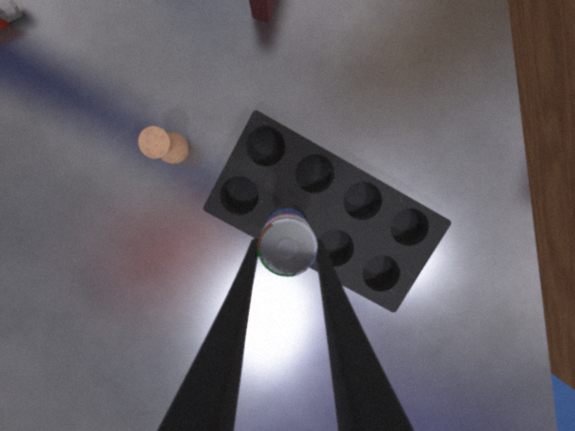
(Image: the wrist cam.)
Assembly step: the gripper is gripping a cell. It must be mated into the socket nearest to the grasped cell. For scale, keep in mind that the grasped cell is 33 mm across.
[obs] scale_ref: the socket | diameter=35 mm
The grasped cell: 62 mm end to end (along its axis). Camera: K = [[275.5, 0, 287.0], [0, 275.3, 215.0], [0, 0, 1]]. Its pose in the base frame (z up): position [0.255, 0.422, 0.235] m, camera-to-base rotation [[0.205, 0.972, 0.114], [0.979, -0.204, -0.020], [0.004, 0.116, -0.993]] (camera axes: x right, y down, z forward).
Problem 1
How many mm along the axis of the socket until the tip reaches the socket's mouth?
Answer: Can't tell exactly from nearly end-on: probably 32 to 58 mm. A side view would settle it.
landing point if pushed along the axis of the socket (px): [286, 222]
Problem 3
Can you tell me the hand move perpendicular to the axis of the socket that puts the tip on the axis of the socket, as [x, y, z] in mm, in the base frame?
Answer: [0.1, 1.0, 0.0]
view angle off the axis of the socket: 8 degrees
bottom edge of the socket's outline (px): [287, 241]
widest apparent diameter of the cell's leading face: 43 px
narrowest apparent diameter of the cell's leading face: 42 px
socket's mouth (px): [287, 222]
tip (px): [286, 229]
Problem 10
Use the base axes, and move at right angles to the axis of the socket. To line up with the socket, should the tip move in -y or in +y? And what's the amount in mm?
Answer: 1.0 mm +y
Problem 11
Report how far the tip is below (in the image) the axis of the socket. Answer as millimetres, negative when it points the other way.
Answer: 0.1
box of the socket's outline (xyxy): [268, 203, 306, 241]
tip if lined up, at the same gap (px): [288, 229]
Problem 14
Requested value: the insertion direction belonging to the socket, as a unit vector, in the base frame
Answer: [0.00, 0.00, -1.00]
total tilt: 0 degrees
